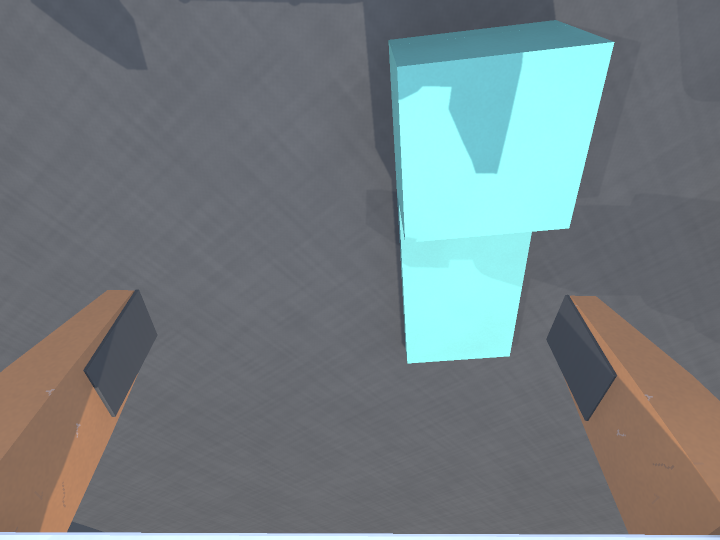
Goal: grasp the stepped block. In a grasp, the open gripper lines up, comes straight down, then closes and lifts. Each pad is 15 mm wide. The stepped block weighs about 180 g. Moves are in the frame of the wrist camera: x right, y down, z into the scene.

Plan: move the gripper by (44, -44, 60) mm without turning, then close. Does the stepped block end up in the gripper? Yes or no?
Yes
